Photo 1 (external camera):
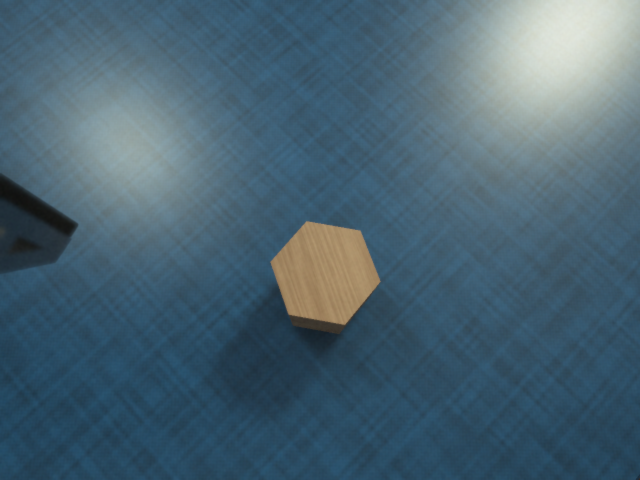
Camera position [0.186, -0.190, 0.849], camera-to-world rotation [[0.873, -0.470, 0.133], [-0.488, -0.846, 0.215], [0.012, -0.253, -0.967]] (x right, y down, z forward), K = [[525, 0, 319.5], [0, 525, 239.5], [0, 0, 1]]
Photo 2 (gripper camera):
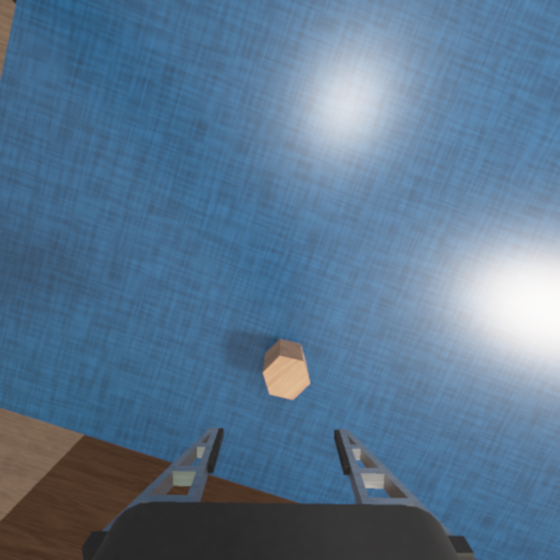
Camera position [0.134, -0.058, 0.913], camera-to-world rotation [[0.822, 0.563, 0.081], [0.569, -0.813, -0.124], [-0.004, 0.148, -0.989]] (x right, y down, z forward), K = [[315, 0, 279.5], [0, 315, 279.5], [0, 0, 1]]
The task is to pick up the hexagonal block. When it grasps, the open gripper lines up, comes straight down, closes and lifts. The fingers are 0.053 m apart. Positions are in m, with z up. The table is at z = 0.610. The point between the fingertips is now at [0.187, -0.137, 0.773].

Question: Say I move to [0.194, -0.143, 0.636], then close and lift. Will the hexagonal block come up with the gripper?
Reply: No.

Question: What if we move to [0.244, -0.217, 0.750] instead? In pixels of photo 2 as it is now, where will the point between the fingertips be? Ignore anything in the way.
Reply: [281, 556]

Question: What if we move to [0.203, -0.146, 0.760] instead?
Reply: [294, 446]
